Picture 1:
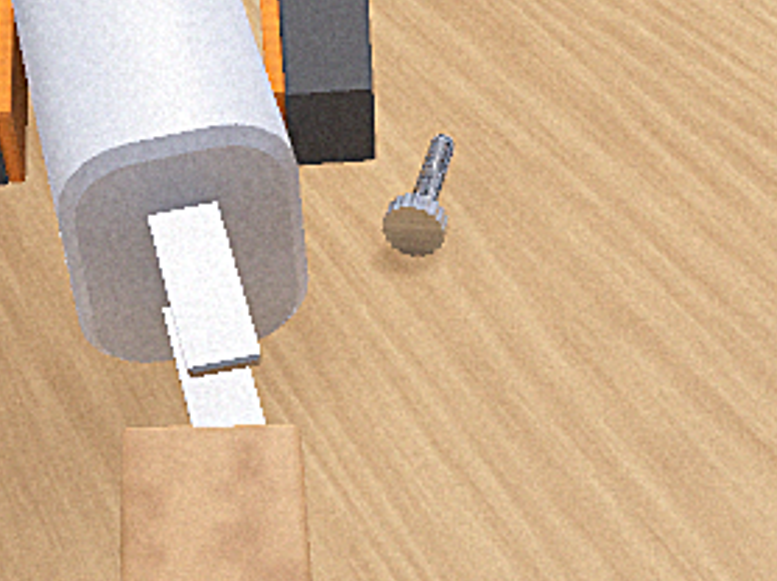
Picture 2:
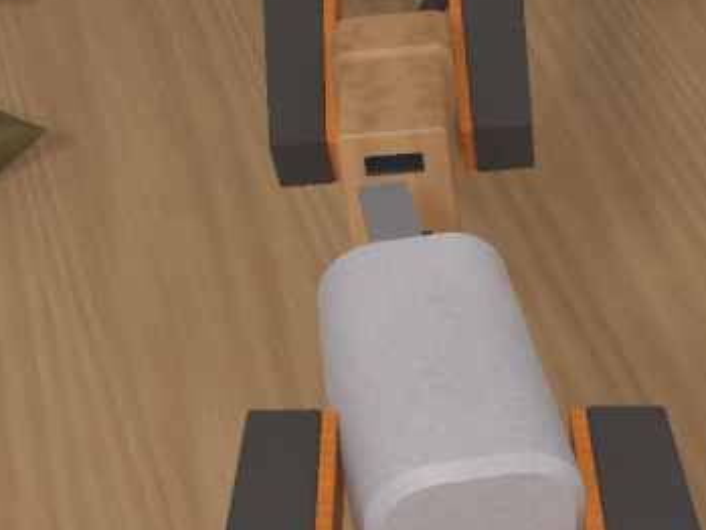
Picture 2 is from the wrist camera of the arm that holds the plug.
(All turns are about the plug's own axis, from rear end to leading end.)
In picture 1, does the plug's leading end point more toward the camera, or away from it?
toward
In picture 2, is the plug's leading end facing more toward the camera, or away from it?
away
